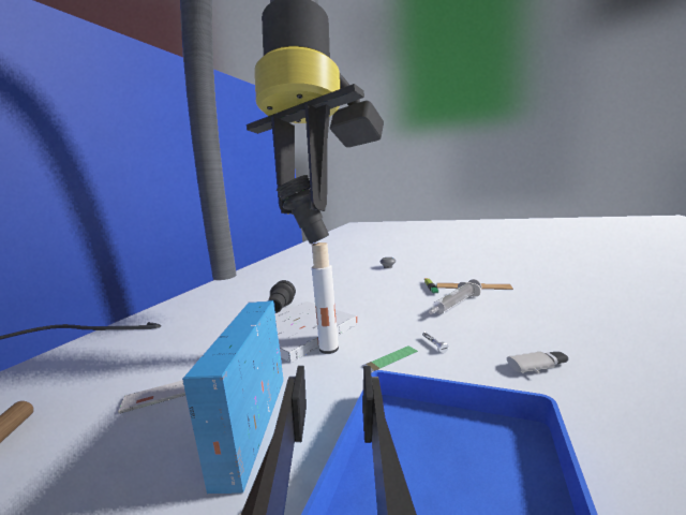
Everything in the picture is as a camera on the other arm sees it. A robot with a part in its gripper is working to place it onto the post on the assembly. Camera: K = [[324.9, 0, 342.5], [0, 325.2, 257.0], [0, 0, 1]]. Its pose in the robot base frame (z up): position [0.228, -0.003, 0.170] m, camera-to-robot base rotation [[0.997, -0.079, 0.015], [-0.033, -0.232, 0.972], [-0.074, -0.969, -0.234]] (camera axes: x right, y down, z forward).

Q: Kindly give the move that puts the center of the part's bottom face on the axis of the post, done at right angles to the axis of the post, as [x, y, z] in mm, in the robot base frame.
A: [-0.4, -2.0, 0.0]

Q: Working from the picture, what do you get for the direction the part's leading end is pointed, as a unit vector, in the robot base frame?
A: [0.35, -0.06, -0.93]

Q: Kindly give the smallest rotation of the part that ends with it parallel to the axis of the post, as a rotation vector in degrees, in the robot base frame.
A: [3, 21, 0]

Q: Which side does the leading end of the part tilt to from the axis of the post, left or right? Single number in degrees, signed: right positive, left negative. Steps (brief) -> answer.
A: Leading end at [319, 239]
50 mm back along its center line: [294, 187]
If it were straight, that would be at [314, 181]
The difference has a component of 20.7 px left
At about 1.18 px/mm, that's 20.7 / 1.18 = 17.5 mm
Its top leans asin(17.5 / 50) = 20° that way, so its leading end points right
Answer: 20
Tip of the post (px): [319, 243]
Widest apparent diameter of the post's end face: 16 px
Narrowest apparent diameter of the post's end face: 3 px
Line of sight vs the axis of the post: 79°
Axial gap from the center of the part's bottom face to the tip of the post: 3.6 mm
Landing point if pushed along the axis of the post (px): [319, 243]
